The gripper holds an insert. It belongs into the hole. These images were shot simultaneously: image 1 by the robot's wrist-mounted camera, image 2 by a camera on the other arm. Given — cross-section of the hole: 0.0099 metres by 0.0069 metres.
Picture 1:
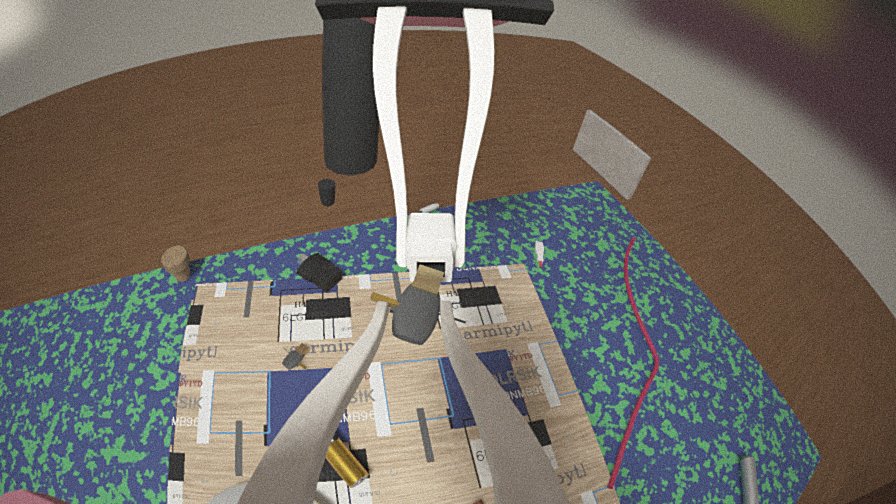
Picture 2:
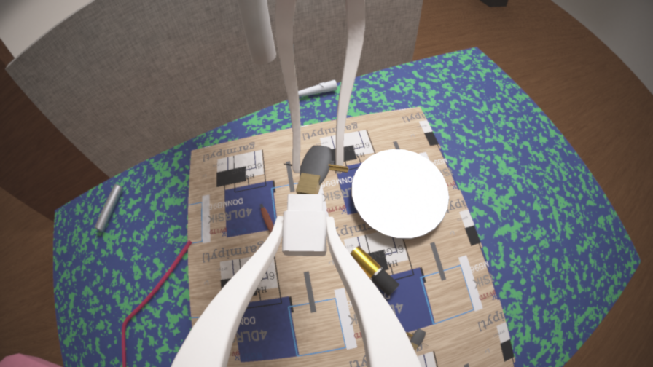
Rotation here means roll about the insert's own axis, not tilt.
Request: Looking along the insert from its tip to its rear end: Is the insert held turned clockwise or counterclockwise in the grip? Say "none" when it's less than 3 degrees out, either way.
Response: Counterclockwise
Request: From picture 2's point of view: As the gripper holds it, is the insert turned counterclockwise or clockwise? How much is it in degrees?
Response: 10.1 degrees counterclockwise
